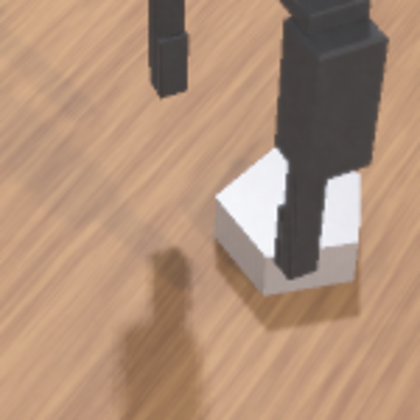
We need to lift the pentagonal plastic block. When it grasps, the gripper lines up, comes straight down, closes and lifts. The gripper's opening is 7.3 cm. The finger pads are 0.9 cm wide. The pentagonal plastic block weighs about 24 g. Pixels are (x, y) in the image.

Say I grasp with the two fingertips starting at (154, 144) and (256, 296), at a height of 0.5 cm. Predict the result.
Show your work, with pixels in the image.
Way in: clear.
The fingers overlap it by 1.3 cm from their tips.
They only catch its edge, so the first finger pushes it aside.
Answer: A finger catches its edge, and pushes it aside.
